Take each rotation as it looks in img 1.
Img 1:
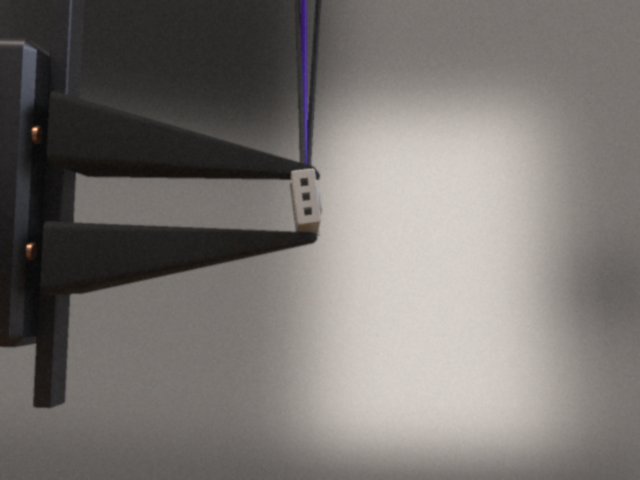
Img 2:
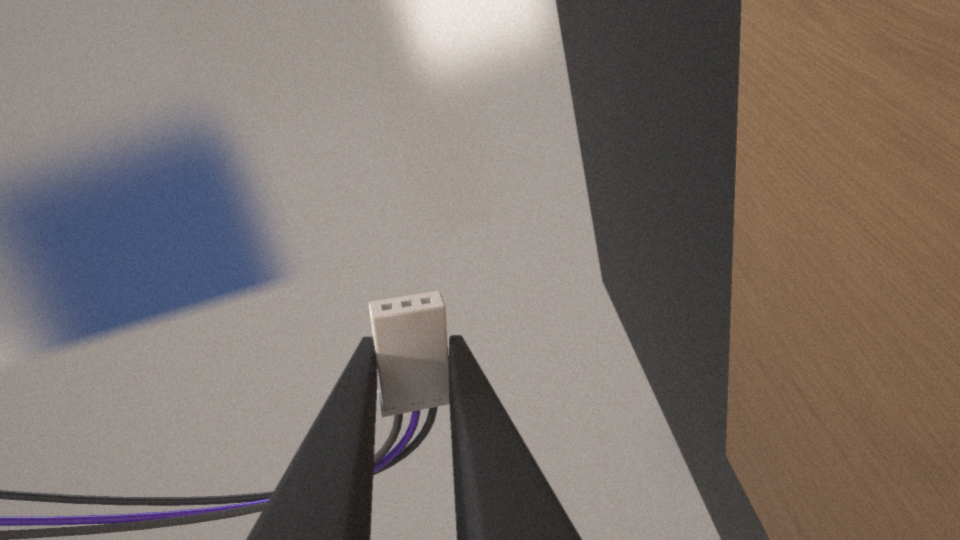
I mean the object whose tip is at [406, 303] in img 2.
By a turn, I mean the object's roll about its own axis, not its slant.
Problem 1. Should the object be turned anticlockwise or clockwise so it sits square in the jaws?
clockwise
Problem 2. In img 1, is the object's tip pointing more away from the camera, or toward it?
toward
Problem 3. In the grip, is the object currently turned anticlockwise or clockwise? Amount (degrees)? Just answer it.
anticlockwise, 9°
